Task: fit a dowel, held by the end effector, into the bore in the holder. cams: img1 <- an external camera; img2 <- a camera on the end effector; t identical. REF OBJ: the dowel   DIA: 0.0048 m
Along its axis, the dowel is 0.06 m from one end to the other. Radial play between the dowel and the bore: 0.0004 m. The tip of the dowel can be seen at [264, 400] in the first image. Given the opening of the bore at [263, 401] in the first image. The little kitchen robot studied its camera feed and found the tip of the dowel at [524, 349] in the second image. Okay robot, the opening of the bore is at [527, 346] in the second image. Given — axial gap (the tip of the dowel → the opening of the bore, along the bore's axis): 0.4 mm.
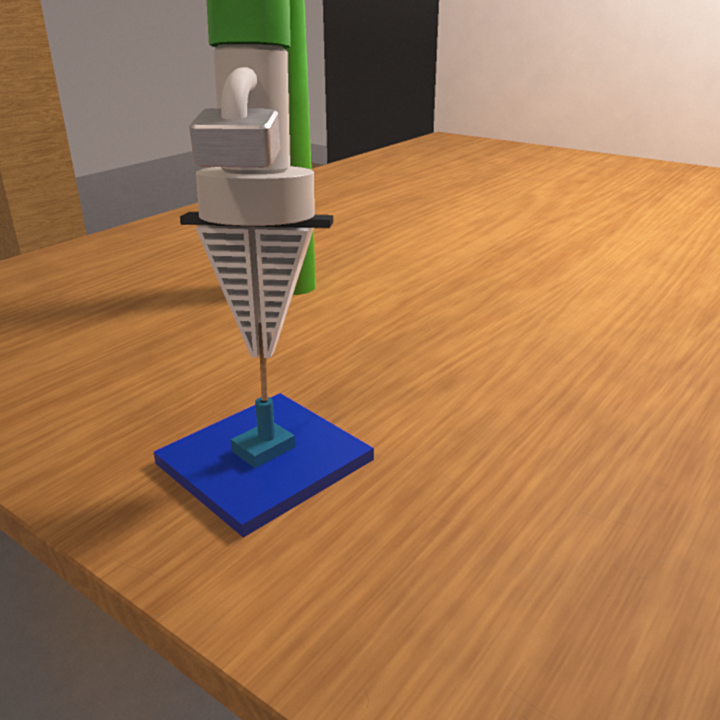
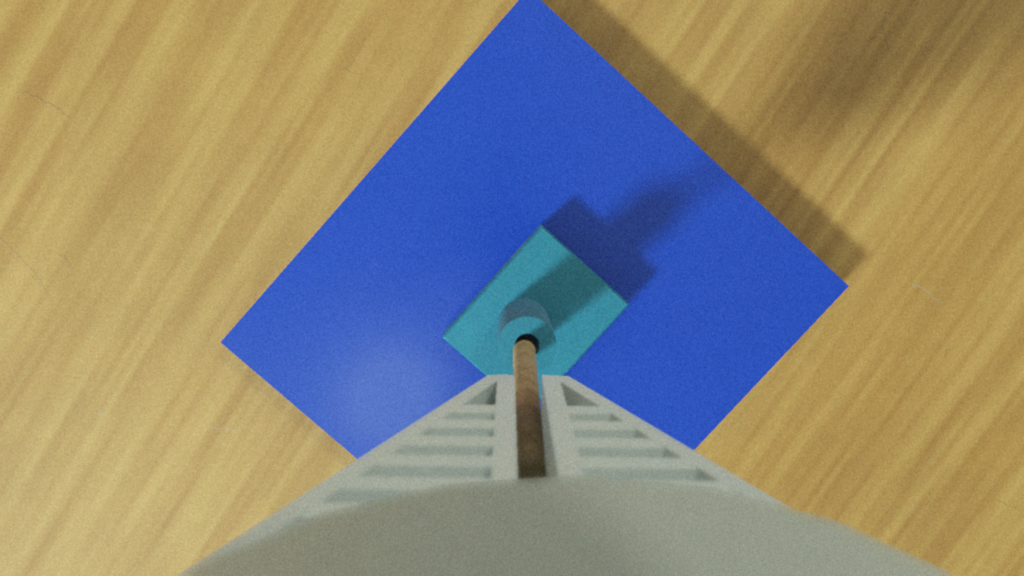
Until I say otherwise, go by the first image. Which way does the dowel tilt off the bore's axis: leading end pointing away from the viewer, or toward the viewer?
Toward
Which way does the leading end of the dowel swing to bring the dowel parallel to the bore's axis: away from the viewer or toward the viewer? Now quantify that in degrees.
Away, 7°
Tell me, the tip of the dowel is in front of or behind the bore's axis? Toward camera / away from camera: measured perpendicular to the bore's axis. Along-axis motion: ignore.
Behind
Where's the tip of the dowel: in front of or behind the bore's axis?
Behind
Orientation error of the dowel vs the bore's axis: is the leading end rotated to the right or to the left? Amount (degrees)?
Left, 2°
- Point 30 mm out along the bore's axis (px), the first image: [260, 365]
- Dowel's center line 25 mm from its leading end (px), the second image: [526, 391]
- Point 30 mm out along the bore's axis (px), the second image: [531, 375]
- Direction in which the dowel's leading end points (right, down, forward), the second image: [0.00, -0.24, 0.97]
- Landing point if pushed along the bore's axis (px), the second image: [524, 349]
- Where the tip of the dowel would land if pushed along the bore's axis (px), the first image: [264, 400]
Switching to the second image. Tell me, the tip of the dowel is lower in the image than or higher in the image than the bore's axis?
Lower
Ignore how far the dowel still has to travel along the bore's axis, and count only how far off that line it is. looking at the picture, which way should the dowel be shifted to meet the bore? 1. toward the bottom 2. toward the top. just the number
2
